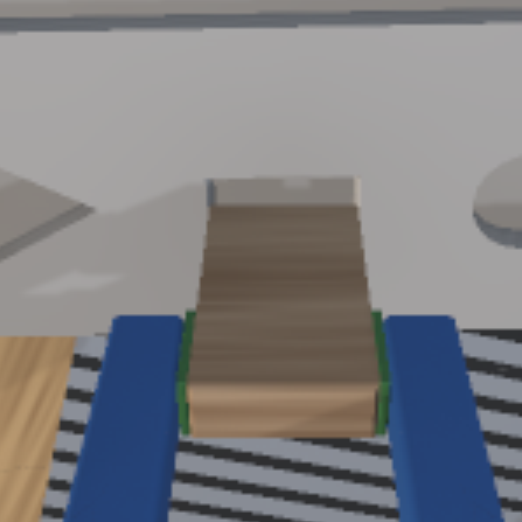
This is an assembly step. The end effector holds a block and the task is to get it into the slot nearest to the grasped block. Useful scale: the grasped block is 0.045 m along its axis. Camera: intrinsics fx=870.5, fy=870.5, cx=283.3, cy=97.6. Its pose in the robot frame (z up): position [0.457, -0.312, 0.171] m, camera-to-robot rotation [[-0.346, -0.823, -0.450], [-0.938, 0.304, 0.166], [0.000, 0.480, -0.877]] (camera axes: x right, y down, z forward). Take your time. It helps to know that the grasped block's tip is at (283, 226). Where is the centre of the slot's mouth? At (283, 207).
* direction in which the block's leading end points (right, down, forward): [0.00, -0.48, 0.88]
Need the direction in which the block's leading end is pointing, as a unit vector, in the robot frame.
[0.00, 0.00, -1.00]
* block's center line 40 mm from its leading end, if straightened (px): (283, 388)
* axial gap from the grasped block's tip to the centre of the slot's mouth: 9.5 mm
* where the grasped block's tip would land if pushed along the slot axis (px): (283, 197)
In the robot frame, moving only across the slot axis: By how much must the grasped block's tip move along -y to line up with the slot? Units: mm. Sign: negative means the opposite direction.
-0.8
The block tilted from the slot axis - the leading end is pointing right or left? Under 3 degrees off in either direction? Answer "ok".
ok
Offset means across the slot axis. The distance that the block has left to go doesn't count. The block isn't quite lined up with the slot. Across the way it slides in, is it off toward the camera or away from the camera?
toward
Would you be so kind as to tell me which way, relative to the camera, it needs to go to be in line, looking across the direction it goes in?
Away from the camera
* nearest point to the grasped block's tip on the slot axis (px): (283, 236)
